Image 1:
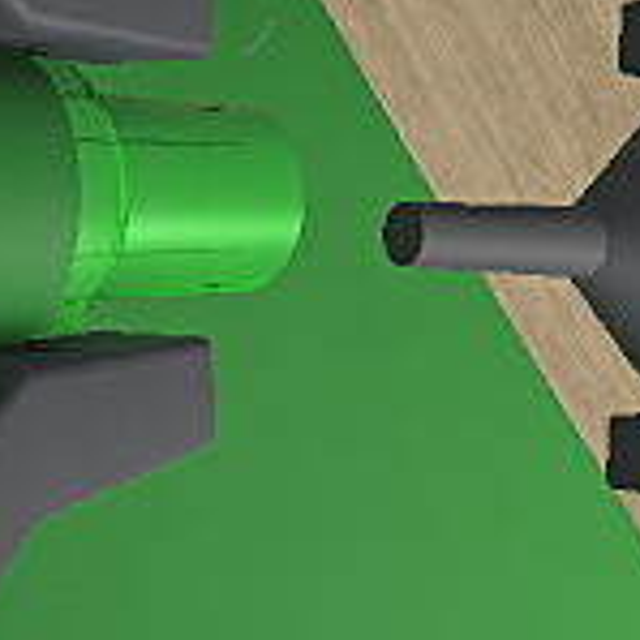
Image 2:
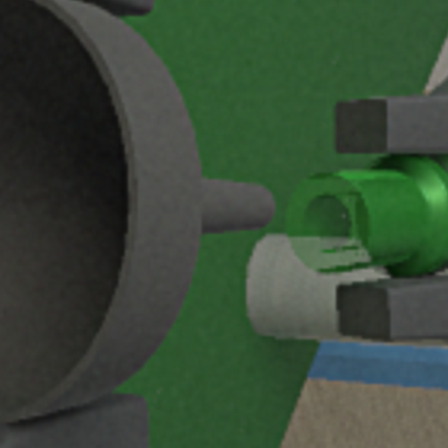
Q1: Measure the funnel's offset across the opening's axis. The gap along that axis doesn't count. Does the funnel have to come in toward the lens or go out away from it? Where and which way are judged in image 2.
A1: out
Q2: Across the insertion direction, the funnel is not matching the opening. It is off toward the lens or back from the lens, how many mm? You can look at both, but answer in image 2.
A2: Toward the lens, 1.8 mm.
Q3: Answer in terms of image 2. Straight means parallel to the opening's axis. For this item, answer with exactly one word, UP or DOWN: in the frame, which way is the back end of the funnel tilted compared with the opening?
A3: UP
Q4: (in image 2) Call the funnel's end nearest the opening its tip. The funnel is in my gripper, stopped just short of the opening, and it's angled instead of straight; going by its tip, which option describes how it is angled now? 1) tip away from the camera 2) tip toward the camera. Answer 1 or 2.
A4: 1
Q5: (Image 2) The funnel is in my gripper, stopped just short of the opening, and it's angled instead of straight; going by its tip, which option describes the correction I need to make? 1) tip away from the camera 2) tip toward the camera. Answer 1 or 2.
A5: 2
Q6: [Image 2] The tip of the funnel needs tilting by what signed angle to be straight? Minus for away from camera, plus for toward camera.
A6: +11°
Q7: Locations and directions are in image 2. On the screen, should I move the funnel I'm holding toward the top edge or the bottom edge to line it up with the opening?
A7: bottom
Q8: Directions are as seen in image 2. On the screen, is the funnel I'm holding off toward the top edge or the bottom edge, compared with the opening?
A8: top
